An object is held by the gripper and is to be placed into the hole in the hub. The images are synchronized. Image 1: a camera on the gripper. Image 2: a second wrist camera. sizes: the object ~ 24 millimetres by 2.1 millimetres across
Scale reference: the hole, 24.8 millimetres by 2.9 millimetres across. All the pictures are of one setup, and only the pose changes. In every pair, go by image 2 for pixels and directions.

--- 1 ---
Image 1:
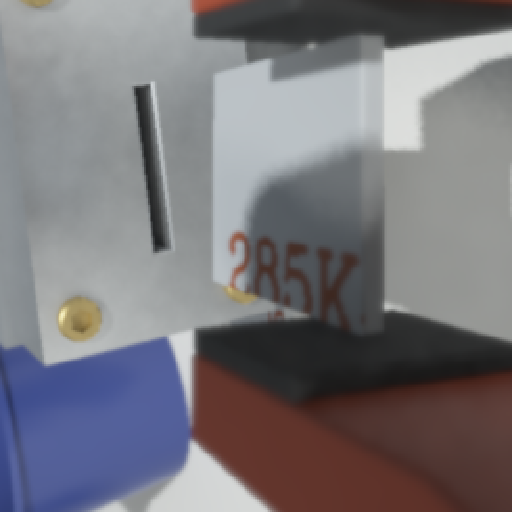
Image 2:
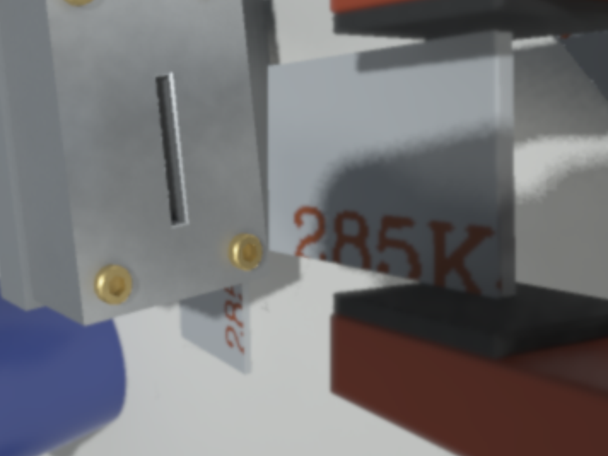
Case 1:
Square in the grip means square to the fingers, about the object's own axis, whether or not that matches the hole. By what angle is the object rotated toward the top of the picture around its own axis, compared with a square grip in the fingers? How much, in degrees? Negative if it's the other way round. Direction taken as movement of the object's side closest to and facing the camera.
1

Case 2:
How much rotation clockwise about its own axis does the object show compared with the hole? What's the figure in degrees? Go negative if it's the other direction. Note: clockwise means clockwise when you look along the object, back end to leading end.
8
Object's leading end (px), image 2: (274, 157)

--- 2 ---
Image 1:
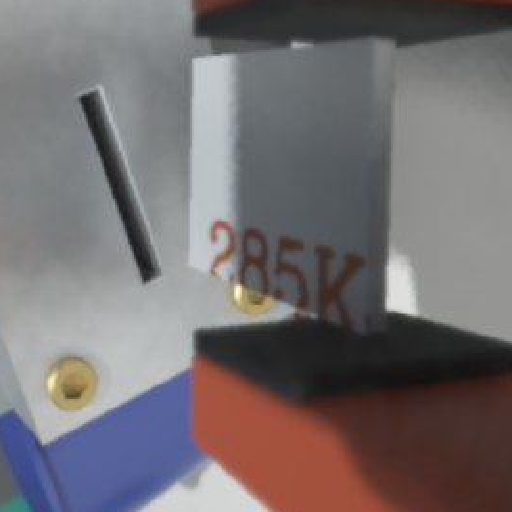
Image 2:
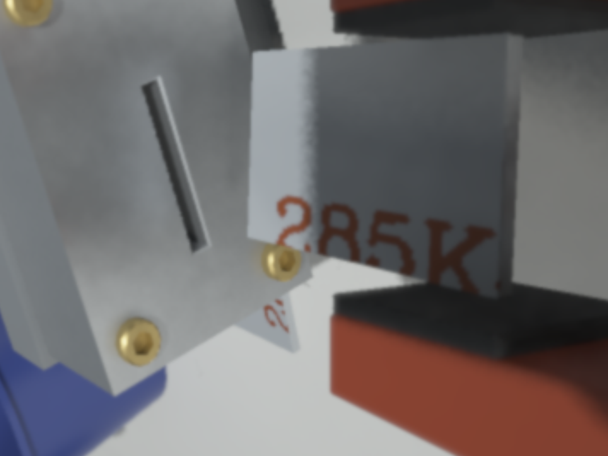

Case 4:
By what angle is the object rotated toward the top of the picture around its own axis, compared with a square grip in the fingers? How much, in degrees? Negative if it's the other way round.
0

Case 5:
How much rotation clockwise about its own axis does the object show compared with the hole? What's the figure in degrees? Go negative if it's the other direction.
20
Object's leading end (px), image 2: (255, 144)

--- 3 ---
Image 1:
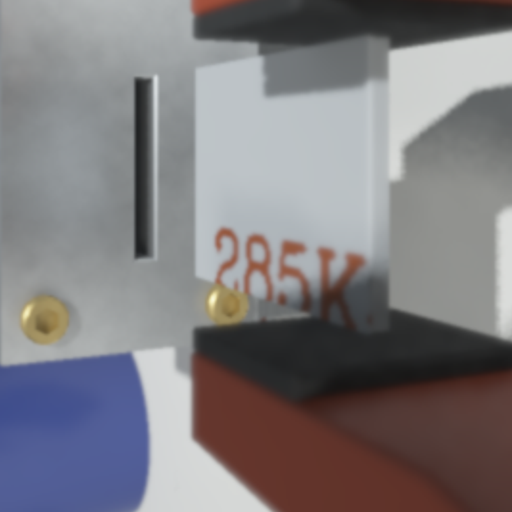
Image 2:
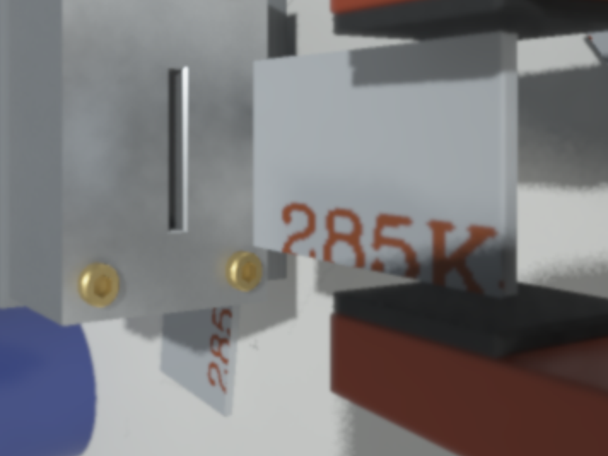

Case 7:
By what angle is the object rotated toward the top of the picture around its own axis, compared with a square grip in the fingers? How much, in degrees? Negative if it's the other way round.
0

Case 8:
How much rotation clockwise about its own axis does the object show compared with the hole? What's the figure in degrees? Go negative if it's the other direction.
0
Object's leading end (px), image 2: (259, 153)

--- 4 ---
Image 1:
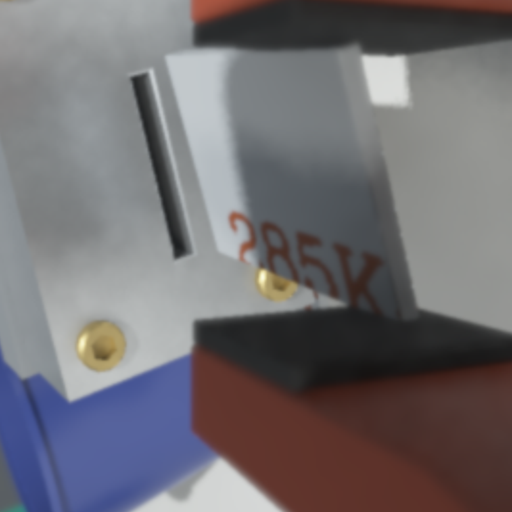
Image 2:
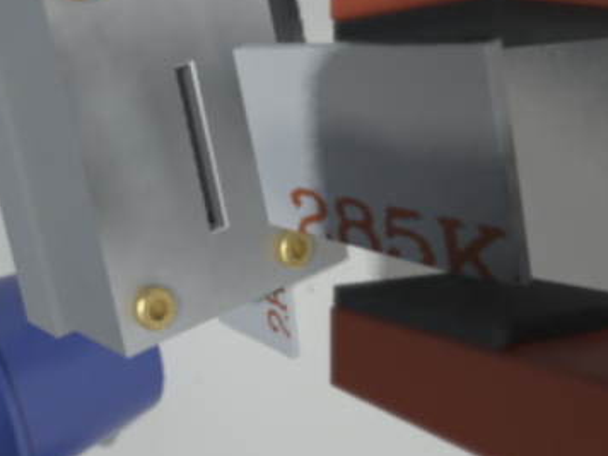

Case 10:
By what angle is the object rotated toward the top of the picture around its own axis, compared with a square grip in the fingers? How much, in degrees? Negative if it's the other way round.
-19

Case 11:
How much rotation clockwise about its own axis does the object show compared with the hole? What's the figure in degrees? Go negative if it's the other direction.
-4
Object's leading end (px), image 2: (256, 136)

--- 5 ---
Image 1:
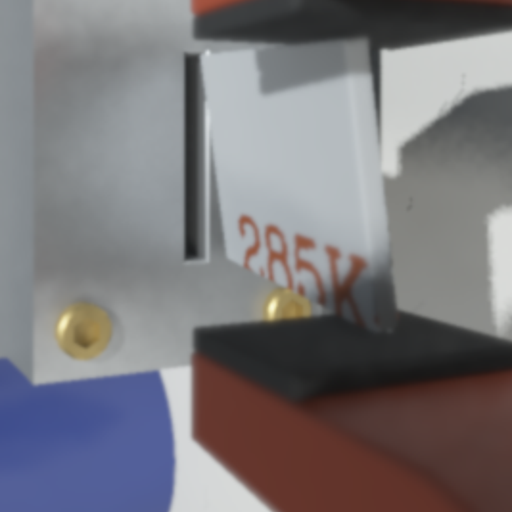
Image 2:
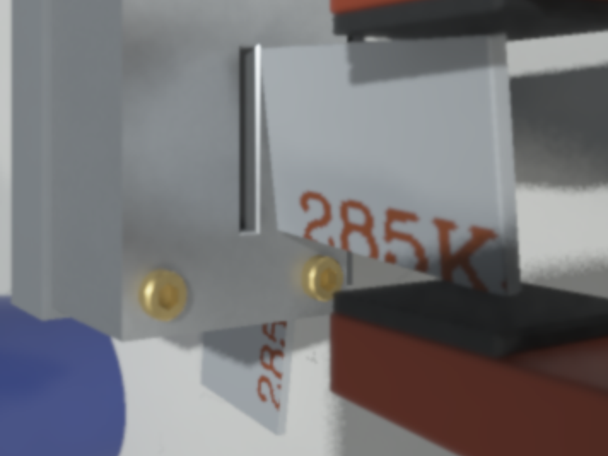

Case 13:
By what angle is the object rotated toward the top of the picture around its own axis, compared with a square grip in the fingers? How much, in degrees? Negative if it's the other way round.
-9

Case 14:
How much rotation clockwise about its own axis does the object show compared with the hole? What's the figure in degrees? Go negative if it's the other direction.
-10
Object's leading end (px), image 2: (274, 139)

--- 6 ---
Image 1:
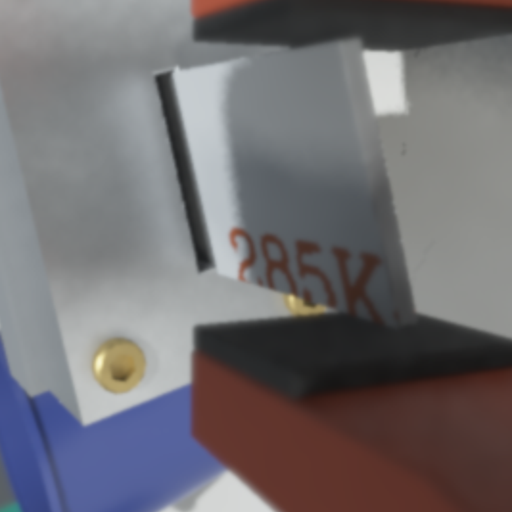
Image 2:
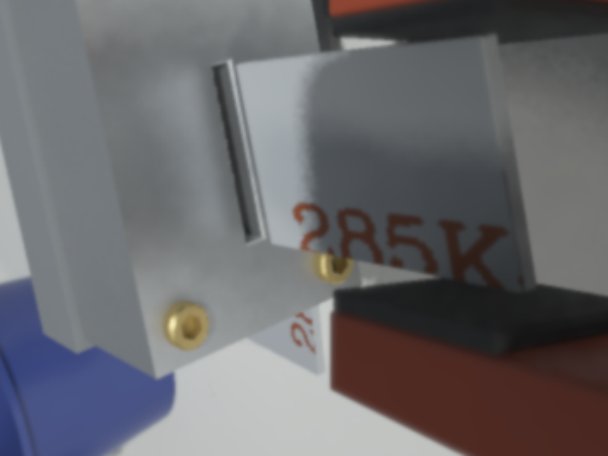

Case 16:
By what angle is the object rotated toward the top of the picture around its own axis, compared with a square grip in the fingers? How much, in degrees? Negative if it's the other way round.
-14

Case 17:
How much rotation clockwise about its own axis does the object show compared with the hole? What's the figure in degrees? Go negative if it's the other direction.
0
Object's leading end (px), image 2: (259, 153)
